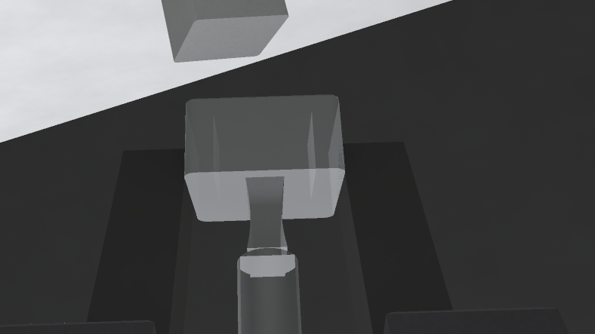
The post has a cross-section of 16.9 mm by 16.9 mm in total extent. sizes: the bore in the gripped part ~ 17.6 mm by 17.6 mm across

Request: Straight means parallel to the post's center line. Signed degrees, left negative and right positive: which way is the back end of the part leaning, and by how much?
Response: -10°

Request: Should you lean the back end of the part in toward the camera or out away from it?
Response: away

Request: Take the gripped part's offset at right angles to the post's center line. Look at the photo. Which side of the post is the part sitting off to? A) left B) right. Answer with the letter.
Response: B

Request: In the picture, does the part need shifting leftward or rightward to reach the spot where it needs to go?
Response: It needs shifting leftward.

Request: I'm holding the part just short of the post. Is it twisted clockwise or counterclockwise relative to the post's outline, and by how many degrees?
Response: Counterclockwise, 19 degrees.

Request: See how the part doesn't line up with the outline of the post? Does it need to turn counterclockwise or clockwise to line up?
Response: clockwise

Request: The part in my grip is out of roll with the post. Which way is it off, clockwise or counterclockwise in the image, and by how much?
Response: Counterclockwise, by 19°.

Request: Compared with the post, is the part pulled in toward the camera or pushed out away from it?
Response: Pushed out

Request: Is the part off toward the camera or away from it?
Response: away
